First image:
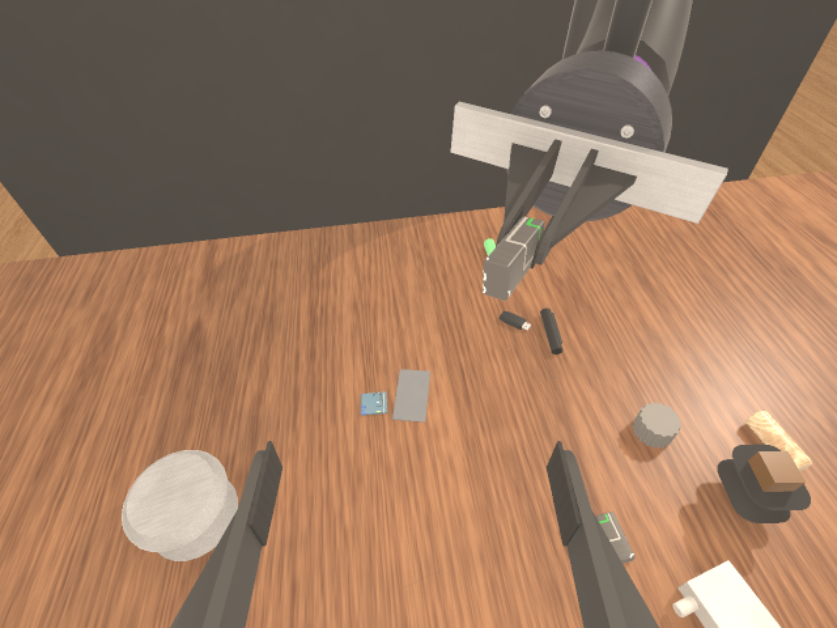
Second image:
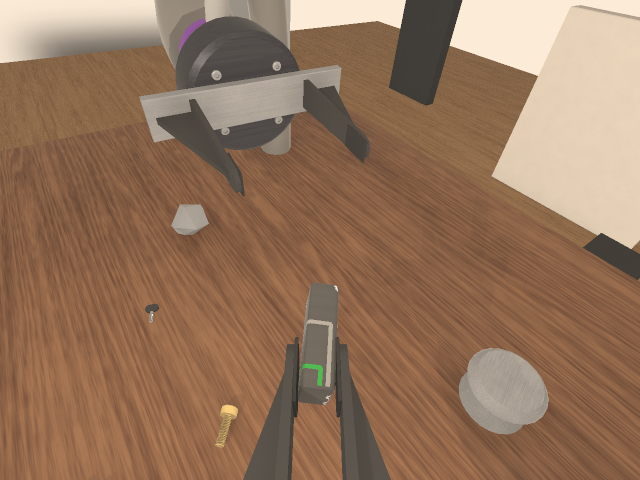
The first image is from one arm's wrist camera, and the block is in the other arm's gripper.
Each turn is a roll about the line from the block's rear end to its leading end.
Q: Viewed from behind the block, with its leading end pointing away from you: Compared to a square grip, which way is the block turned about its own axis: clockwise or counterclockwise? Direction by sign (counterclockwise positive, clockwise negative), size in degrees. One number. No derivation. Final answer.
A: -8
